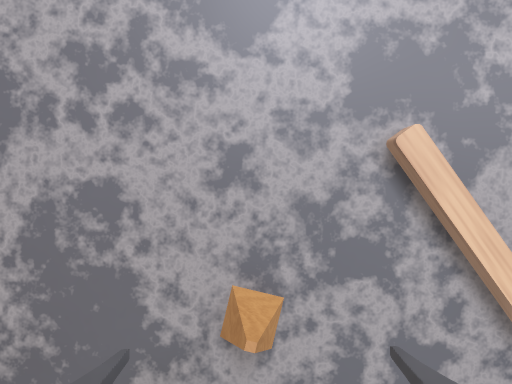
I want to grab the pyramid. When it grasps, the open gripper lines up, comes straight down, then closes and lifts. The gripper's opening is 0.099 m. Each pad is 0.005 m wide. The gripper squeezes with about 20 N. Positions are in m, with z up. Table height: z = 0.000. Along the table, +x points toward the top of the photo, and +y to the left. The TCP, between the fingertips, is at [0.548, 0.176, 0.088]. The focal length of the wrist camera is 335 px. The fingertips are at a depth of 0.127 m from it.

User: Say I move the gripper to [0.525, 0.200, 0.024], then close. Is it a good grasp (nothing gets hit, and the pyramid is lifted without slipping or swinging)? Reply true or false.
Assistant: true

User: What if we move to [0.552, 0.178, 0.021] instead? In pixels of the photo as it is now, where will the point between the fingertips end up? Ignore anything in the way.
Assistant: [255, 285]

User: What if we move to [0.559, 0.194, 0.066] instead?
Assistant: [220, 301]

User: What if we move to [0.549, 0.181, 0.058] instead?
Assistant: [248, 316]

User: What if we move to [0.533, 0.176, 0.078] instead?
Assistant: [259, 373]

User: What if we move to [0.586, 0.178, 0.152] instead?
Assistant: [255, 324]

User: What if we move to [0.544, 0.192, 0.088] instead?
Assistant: [218, 360]
